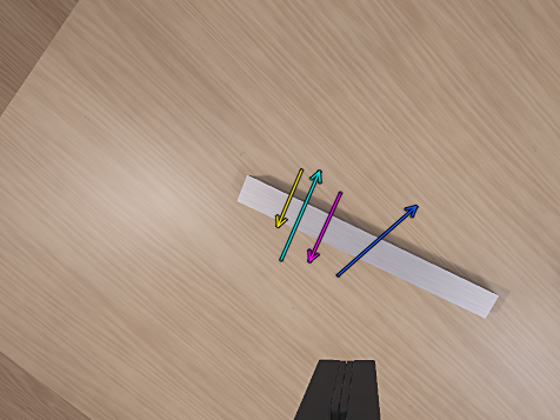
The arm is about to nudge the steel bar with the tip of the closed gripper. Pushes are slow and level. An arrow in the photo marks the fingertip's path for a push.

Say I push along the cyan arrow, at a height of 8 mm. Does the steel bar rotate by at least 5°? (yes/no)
yes
